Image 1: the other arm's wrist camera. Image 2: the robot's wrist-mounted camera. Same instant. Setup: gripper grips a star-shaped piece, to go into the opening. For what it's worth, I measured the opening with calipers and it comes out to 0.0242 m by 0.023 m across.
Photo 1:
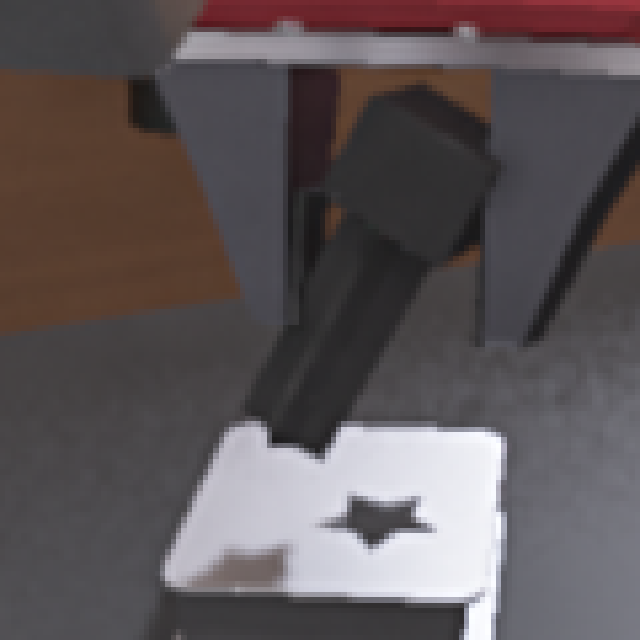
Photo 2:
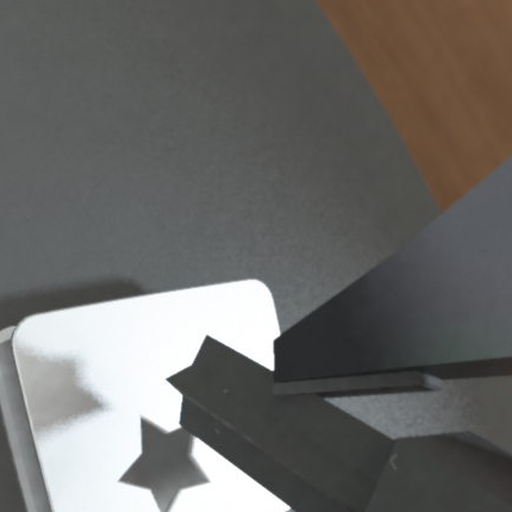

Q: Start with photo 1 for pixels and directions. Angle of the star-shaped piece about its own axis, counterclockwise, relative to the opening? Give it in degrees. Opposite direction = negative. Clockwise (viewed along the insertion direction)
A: -15
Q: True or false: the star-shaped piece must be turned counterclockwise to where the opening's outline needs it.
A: True
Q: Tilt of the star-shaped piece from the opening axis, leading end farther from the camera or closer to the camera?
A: Farther
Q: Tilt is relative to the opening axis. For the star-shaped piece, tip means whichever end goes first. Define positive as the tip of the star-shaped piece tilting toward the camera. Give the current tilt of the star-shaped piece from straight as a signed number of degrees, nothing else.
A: -4
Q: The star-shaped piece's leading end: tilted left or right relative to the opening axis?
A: Left
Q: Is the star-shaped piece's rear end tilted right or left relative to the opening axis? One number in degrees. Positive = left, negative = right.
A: -27
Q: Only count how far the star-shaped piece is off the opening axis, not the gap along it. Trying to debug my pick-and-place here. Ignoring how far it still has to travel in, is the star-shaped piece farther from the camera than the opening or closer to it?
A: Farther
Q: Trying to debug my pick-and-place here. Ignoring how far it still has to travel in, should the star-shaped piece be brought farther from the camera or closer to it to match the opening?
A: Closer
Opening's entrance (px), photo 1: [378, 518]
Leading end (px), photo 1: [288, 431]
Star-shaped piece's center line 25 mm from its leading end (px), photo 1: [343, 327]
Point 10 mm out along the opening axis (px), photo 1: [377, 473]
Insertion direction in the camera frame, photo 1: [-0.02, 0.89, 0.45]
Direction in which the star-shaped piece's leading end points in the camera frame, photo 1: [-0.48, 0.78, 0.40]
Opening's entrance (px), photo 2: [167, 464]
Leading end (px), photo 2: [203, 380]
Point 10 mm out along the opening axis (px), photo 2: [192, 466]
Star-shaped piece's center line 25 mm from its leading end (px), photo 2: [291, 436]
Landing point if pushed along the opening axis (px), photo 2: [159, 385]
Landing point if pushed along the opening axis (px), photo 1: [291, 509]
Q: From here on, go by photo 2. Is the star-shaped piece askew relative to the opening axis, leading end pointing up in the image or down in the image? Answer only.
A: Up
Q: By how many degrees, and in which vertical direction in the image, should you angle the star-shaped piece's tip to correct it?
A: 26° down
